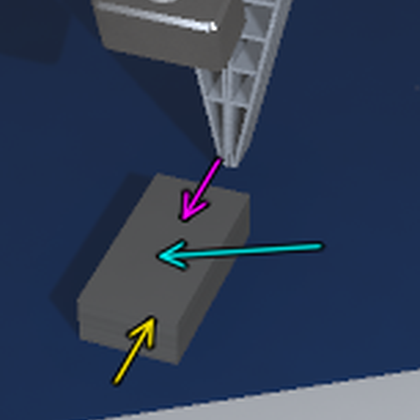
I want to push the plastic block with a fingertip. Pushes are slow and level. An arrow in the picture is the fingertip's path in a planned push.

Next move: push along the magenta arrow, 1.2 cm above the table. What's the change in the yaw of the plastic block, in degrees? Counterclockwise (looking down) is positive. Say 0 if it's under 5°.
0
